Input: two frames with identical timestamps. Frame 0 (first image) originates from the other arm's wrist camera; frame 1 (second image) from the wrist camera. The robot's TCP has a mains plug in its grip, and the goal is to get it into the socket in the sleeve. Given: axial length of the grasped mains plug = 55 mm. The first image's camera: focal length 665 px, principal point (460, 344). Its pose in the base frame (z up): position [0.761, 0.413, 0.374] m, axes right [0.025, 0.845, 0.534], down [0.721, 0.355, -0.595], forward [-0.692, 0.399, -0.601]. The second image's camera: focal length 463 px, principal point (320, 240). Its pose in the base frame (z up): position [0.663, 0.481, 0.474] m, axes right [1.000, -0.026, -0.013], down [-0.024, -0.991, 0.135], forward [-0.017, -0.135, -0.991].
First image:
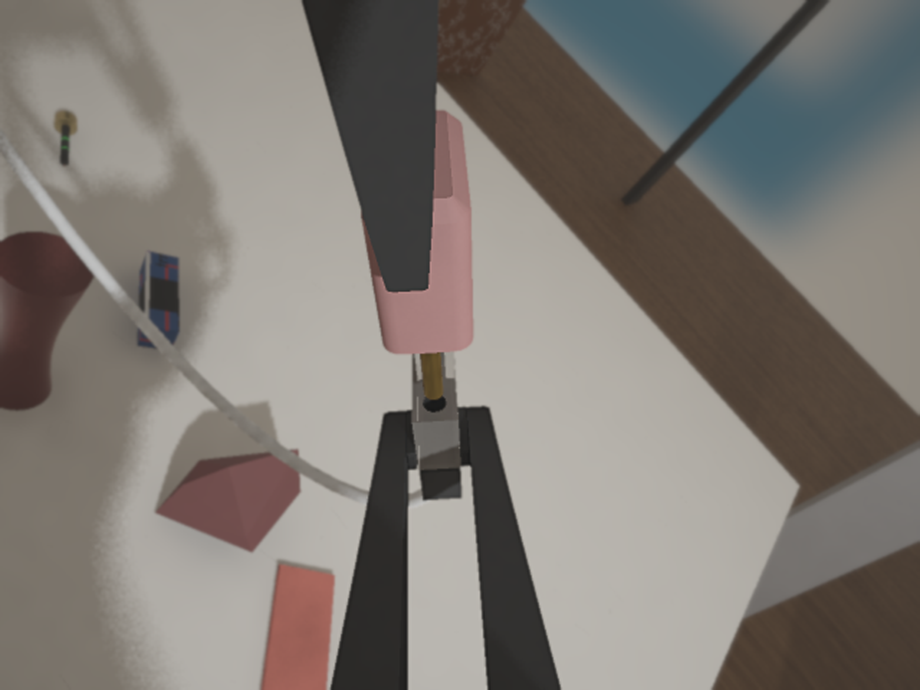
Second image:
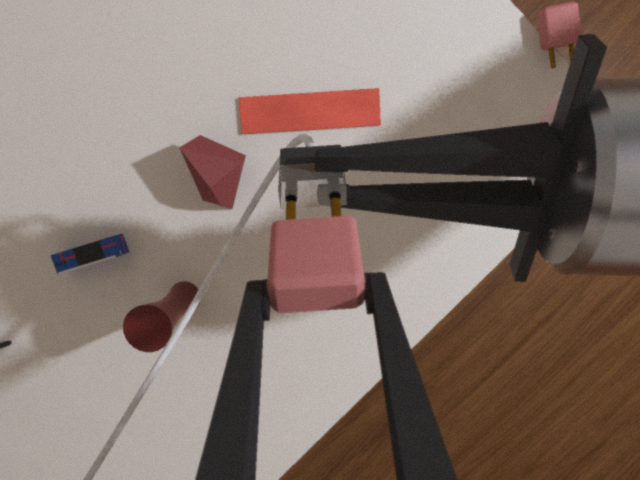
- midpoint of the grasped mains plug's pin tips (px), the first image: (432, 360)
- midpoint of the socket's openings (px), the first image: (433, 370)
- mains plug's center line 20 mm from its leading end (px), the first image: (427, 298)
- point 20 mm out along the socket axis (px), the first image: (428, 310)
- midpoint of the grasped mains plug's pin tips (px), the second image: (313, 202)
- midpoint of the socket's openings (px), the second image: (312, 197)
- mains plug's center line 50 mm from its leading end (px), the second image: (316, 289)
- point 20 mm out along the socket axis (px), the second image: (314, 227)
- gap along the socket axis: 3.5 mm
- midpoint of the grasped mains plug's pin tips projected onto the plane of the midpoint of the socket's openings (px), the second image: (312, 197)
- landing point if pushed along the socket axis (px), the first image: (433, 370)
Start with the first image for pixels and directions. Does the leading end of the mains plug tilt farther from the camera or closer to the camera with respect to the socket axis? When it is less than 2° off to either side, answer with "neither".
neither
